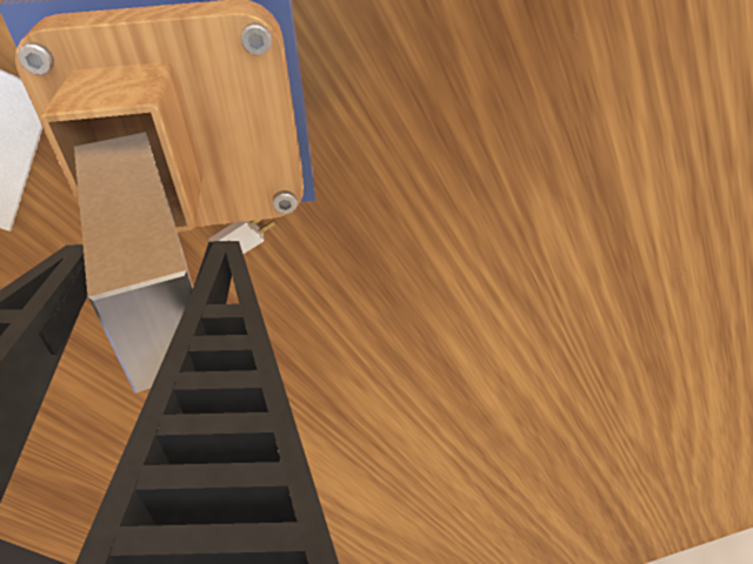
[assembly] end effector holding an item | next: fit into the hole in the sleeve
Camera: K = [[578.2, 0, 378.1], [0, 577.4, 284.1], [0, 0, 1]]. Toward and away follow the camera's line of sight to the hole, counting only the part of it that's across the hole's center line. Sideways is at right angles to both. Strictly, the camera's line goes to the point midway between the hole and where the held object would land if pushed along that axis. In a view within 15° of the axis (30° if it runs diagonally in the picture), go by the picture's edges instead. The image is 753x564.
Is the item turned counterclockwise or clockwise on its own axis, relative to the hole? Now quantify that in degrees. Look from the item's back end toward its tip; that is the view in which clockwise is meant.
1° clockwise
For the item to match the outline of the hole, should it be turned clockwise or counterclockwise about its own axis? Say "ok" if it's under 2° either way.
ok
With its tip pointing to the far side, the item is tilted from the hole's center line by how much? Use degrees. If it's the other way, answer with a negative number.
+8
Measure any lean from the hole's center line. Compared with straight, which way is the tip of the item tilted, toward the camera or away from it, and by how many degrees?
Away from the camera, 8°
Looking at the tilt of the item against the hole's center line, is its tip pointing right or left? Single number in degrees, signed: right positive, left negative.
-13
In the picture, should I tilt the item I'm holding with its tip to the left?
No
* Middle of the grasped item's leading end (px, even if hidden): (127, 184)
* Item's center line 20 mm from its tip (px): (138, 237)
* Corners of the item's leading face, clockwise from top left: (77, 147), (143, 133), (170, 217), (112, 231)
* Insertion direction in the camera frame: [-0.14, -0.66, 0.74]
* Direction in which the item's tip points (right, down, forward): [-0.40, -0.61, 0.68]
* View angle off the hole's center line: 34°
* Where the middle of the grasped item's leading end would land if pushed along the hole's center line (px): (128, 180)
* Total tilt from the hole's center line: 16°
